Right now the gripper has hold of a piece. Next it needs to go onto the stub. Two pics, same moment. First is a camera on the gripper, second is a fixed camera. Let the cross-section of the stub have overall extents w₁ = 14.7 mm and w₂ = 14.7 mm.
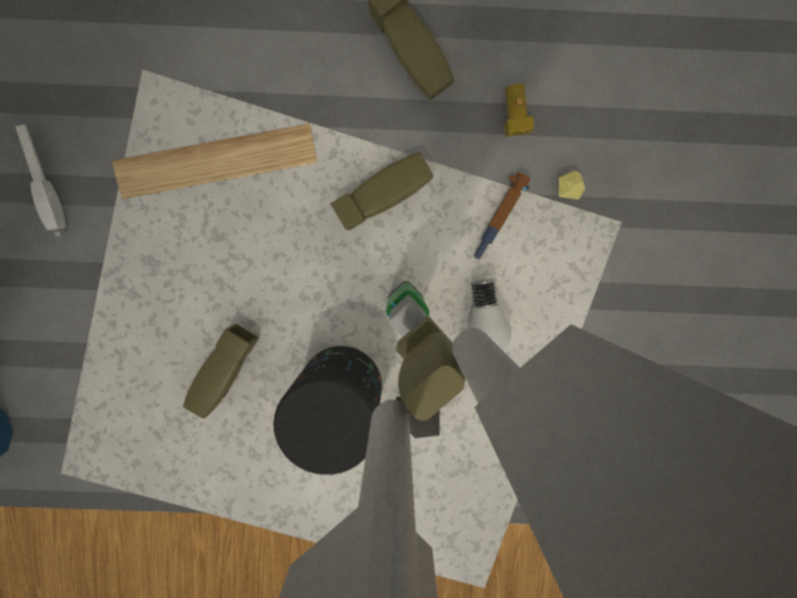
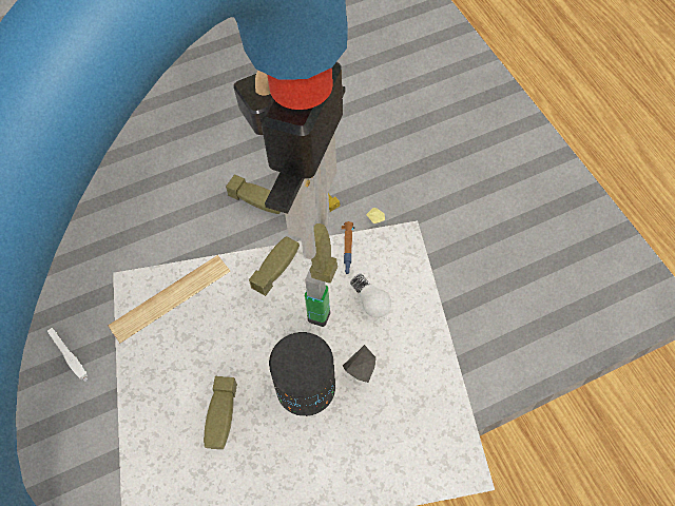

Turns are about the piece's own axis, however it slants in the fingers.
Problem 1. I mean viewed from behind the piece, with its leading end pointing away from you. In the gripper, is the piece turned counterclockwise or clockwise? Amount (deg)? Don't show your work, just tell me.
1 degree clockwise
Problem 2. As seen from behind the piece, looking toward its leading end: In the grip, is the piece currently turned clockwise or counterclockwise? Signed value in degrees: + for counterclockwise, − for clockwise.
-1
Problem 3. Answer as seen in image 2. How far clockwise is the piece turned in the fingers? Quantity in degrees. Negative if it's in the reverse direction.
1
